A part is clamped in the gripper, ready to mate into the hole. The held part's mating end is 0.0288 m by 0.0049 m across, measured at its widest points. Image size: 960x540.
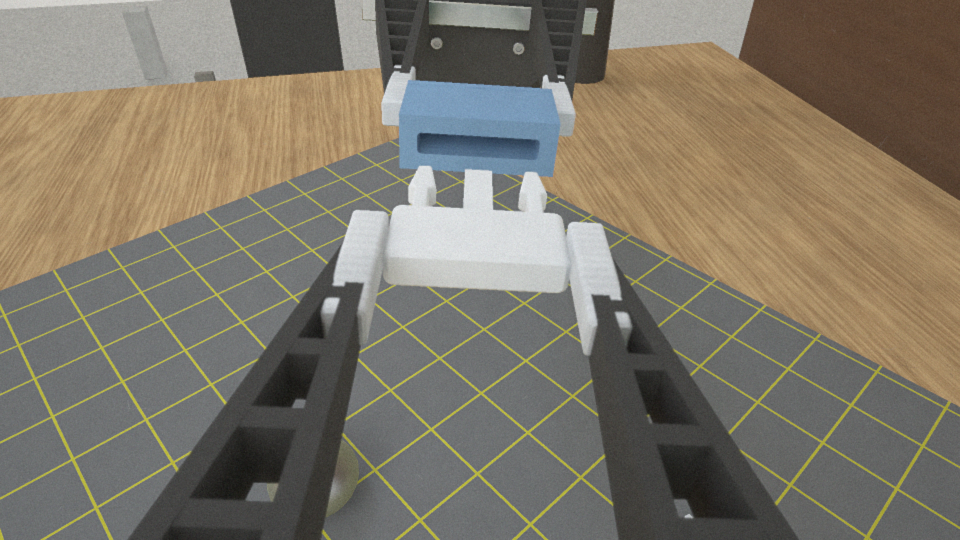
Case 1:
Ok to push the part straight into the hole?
Yes. It's lined up and straight, so guide it straight in.
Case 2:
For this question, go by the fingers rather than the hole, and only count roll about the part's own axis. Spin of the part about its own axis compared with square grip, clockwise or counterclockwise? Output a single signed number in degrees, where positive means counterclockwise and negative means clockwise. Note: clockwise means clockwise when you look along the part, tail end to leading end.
0
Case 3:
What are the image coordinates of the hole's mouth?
(478, 146)
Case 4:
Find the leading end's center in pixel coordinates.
(477, 179)
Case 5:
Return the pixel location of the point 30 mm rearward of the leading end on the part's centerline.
(476, 258)
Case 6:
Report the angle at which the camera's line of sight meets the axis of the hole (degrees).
25°
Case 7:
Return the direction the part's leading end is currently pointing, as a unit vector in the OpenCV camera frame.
[0.00, -0.60, 0.80]
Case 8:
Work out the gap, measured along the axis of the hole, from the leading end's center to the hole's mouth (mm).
16.3 mm
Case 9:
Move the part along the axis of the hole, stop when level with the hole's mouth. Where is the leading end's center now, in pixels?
(478, 146)
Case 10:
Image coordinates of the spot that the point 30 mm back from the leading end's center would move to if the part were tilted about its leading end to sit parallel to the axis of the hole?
(476, 258)
